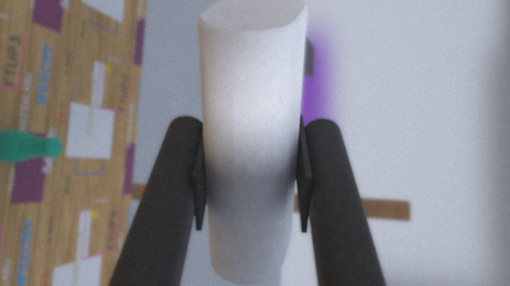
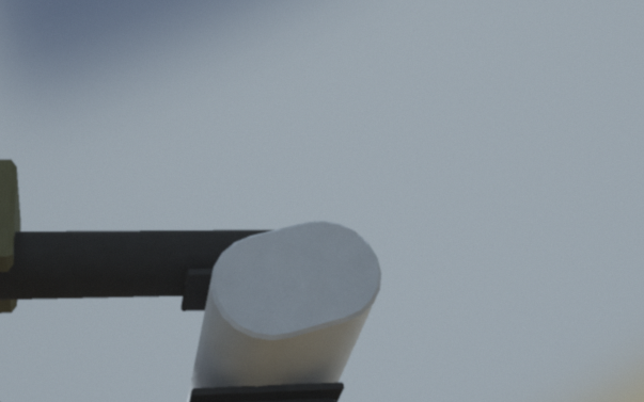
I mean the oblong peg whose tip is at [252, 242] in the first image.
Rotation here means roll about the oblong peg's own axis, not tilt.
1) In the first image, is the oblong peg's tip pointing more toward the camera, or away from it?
away
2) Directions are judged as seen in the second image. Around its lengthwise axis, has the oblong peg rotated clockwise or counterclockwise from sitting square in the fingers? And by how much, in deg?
counterclockwise, 15 degrees
